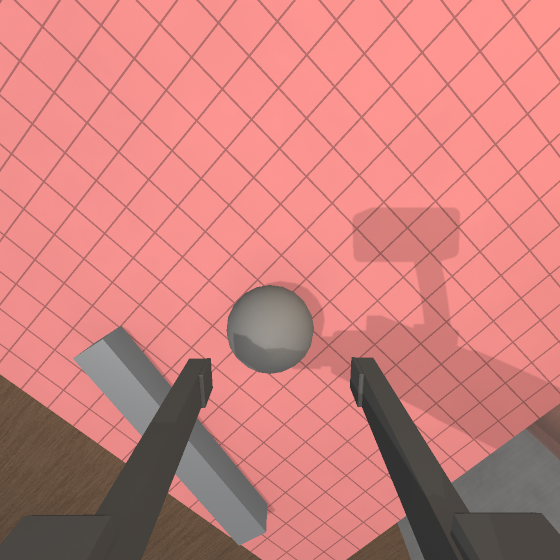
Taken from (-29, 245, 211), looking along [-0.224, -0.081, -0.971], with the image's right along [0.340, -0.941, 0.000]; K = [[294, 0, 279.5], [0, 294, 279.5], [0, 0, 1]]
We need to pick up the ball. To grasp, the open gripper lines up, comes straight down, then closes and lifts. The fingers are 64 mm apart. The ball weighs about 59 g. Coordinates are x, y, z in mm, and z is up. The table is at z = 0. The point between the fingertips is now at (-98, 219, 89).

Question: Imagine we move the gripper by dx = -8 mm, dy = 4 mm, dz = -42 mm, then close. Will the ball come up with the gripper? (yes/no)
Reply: no

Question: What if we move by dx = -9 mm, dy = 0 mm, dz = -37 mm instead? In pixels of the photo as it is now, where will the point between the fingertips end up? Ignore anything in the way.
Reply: (275, 352)

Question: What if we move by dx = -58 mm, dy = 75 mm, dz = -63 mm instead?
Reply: (151, 360)

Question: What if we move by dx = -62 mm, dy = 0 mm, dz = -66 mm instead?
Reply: (251, 395)

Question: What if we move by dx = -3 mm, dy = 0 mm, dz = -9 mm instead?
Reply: (278, 367)

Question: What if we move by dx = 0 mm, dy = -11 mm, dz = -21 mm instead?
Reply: (300, 357)

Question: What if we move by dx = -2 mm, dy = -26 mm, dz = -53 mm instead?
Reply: (316, 343)

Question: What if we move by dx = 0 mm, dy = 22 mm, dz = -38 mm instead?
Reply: (246, 325)

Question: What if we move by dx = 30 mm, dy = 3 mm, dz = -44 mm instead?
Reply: (293, 286)
